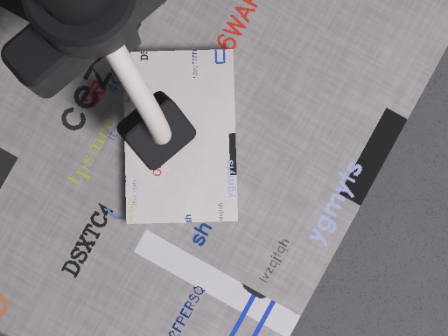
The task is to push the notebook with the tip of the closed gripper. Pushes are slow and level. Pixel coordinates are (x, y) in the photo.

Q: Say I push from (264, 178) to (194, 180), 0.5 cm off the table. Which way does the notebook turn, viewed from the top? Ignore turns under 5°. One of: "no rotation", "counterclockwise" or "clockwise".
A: clockwise
